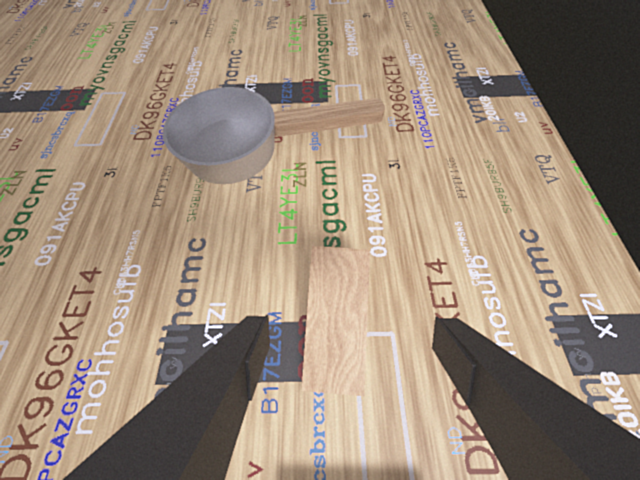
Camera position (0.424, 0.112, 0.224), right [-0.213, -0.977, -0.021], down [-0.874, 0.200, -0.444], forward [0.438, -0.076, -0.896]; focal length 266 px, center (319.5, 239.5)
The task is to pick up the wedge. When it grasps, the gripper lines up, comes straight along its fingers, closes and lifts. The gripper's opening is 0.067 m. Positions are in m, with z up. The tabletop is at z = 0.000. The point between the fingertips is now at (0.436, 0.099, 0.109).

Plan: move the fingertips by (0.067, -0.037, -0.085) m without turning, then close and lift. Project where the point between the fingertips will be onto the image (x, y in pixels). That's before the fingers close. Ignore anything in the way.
(364, 251)

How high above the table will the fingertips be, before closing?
0.024 m

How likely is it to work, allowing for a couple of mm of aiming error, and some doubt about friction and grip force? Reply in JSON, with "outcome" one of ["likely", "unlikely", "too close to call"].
{"outcome": "unlikely"}

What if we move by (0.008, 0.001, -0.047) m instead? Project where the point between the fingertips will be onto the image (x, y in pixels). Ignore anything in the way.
(338, 328)

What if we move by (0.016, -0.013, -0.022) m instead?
(363, 300)
